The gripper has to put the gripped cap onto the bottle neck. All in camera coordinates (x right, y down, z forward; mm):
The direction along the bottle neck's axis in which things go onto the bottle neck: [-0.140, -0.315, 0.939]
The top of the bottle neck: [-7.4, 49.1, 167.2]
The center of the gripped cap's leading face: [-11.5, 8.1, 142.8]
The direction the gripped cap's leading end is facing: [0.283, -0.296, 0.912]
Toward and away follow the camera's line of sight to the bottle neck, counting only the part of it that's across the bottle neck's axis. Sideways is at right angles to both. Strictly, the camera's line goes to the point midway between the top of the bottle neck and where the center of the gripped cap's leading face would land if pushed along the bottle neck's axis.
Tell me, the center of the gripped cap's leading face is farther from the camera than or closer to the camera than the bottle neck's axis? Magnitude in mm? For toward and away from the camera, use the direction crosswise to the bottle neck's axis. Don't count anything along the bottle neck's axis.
46.9 mm closer
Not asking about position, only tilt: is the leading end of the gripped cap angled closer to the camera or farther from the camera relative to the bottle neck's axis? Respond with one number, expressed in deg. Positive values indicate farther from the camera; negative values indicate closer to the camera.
4
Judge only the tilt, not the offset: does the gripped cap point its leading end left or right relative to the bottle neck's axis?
Right
